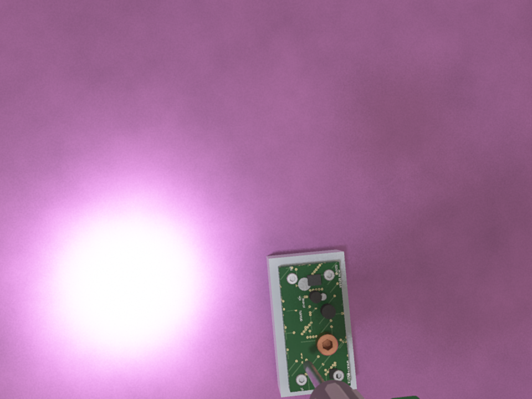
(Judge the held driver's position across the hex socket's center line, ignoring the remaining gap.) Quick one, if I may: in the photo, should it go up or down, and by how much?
Up, 5.1 mm
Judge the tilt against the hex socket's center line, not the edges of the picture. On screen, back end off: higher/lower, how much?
Higher, 4°
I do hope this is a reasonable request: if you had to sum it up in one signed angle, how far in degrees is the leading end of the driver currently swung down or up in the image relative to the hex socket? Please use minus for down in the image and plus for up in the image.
-4°
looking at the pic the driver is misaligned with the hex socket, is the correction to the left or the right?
to the right
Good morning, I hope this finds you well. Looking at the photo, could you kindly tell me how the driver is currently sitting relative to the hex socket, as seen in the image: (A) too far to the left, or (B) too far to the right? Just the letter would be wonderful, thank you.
A
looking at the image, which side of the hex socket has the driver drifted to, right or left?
left
